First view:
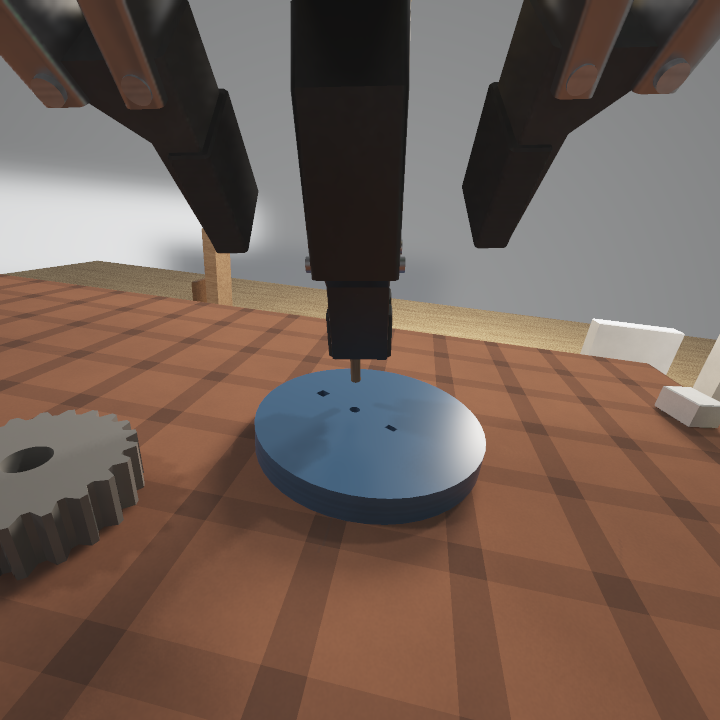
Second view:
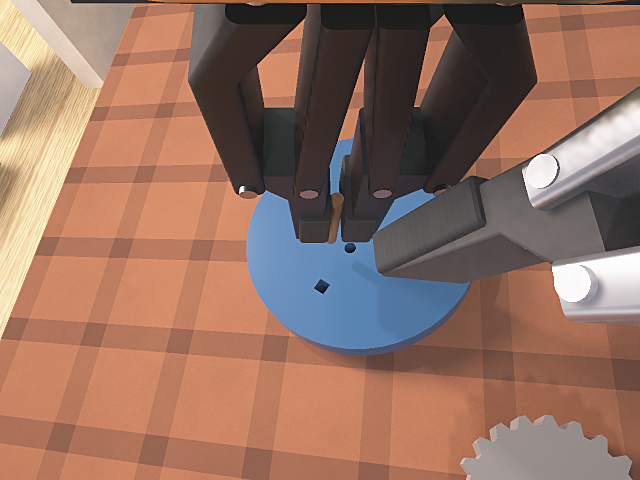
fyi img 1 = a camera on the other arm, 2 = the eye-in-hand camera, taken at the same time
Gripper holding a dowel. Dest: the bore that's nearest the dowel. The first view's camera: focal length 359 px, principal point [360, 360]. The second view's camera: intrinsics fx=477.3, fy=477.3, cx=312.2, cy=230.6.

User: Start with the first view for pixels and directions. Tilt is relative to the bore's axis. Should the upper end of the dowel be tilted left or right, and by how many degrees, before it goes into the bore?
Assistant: Right, 6 degrees
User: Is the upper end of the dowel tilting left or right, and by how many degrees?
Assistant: Left, 6 degrees
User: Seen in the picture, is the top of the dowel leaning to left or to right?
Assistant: left
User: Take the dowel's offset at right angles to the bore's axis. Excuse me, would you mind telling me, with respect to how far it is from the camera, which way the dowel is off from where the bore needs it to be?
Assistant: Too far from the camera
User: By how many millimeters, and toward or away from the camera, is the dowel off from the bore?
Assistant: 6 mm away from the camera.
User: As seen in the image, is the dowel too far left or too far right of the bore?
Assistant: Too far left
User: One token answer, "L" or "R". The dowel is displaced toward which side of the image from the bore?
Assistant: L
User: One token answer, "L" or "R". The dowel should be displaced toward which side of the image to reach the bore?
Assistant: R
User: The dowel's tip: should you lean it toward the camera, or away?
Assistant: toward
